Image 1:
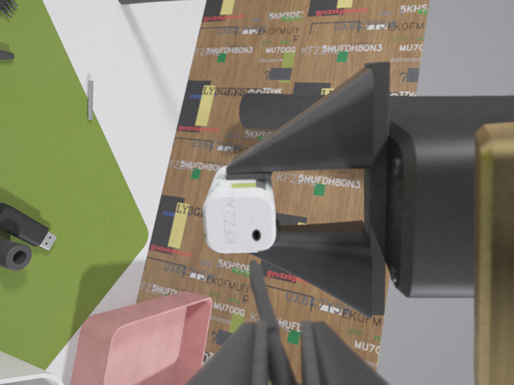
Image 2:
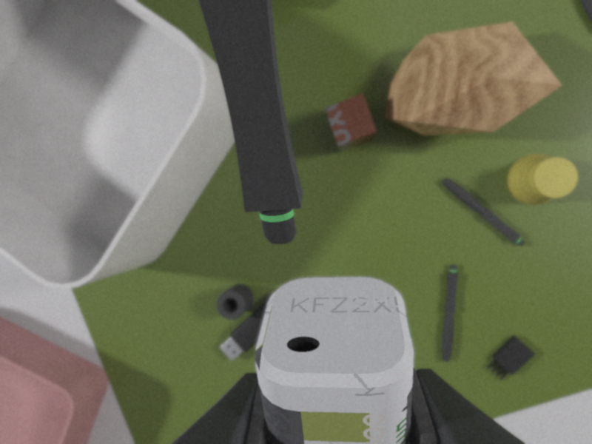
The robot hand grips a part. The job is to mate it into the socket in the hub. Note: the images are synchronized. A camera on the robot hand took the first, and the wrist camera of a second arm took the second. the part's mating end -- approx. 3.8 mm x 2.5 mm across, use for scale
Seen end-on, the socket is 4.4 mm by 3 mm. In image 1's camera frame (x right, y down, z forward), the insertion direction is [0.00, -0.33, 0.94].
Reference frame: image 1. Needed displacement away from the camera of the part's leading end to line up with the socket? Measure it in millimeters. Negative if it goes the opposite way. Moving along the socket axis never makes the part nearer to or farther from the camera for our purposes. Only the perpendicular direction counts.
-1.5
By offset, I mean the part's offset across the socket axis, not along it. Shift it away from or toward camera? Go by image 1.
Toward
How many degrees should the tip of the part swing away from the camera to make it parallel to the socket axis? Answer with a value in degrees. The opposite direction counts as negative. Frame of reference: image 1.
1
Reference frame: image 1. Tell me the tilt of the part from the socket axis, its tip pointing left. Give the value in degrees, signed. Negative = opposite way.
8
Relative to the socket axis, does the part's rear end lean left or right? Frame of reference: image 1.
Right
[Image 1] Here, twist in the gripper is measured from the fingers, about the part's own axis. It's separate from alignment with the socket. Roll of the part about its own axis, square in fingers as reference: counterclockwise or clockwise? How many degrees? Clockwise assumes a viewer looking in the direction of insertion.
0 degrees
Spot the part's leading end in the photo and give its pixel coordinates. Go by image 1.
(253, 264)
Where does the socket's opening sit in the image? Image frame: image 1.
(256, 235)
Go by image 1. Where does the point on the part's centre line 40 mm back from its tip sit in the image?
(282, 379)
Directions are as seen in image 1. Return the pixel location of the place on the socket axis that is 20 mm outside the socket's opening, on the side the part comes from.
(256, 267)
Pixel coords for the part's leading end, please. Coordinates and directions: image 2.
(281, 239)
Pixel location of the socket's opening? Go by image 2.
(303, 344)
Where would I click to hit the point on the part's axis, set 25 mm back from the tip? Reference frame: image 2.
(238, 8)
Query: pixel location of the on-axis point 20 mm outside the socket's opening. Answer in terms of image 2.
(288, 206)
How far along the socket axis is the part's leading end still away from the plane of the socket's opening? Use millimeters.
15.4 mm
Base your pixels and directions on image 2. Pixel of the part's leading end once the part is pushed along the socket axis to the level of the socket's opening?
(292, 339)
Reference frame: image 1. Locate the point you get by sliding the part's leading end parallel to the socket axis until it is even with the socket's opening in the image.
(253, 239)
